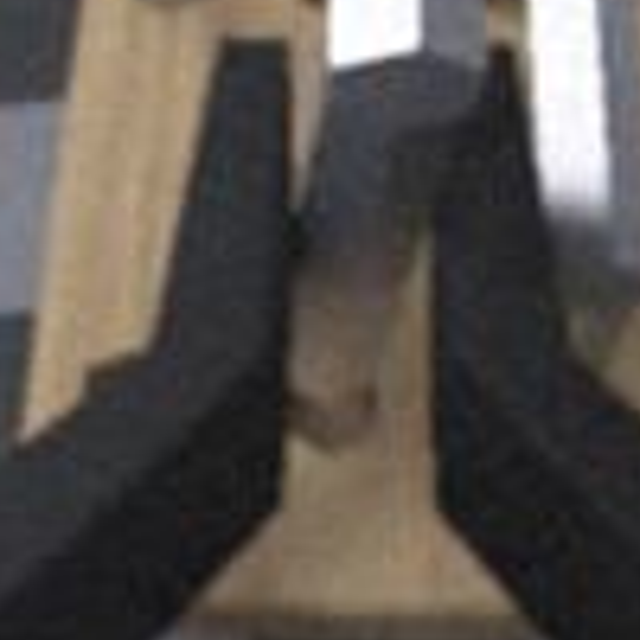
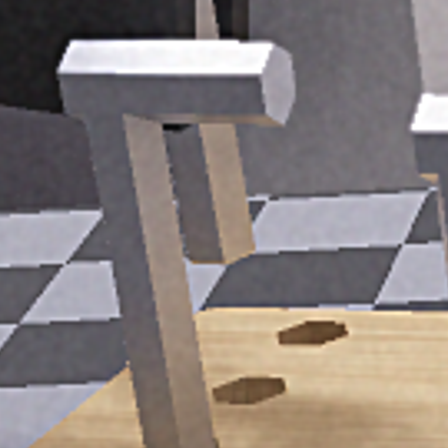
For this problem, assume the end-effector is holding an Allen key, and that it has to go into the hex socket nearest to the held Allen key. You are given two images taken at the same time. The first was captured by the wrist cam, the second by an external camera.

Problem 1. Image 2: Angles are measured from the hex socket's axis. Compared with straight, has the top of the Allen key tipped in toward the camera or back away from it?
It has tipped 5 degrees in toward the camera.
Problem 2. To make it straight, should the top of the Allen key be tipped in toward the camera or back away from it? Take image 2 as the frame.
It should be tipped 5 degrees back away from the camera.
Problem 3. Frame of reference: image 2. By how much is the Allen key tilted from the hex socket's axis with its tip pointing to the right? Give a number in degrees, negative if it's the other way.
+1
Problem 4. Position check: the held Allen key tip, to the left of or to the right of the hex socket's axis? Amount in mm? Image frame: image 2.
0.7 mm left
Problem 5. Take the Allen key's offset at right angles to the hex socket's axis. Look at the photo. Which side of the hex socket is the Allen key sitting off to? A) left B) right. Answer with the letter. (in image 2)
A
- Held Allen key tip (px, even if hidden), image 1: (328, 358)
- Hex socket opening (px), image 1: (330, 407)
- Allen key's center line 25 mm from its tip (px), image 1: (355, 239)
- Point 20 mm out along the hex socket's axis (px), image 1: (327, 340)
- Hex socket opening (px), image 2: (249, 390)
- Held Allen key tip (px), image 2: (221, 252)
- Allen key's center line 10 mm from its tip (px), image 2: (206, 172)
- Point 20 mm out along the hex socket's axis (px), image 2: (223, 230)
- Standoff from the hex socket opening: 17.4 mm
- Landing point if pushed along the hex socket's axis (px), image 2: (243, 390)
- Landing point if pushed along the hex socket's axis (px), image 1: (330, 414)
